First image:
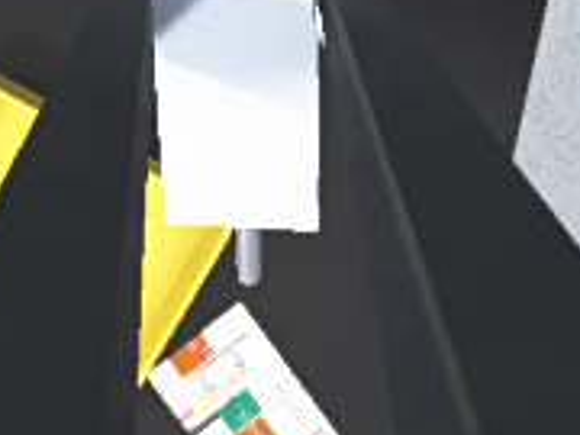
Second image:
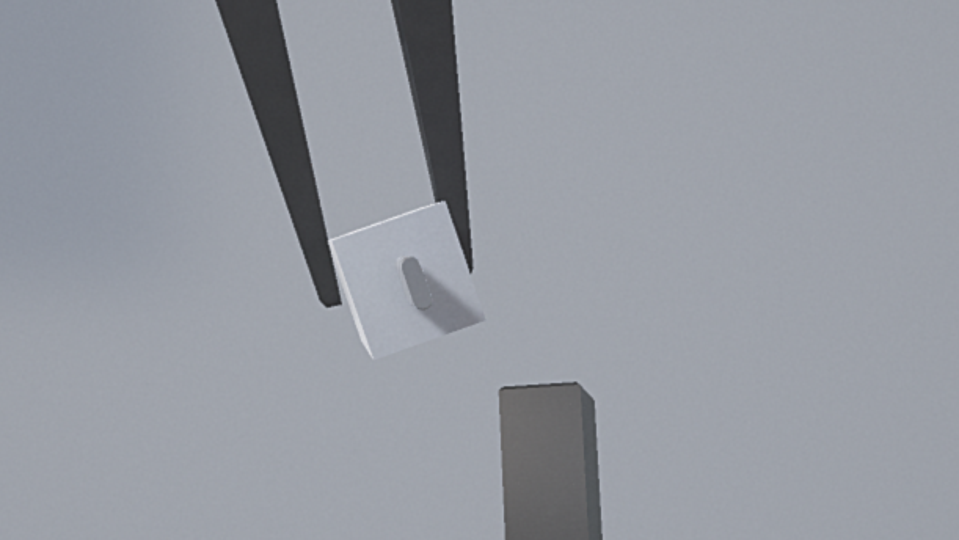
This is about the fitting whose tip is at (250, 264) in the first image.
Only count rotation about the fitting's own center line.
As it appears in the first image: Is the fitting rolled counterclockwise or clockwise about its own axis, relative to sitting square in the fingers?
Clockwise
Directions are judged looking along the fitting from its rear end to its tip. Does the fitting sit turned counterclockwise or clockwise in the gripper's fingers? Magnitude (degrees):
7° clockwise
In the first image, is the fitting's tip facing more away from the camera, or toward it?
Away
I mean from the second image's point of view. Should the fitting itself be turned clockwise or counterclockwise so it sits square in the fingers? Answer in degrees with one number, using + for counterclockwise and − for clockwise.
-7
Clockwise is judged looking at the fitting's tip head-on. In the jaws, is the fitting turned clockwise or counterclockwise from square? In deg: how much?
7° counterclockwise
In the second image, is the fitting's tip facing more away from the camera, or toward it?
Toward
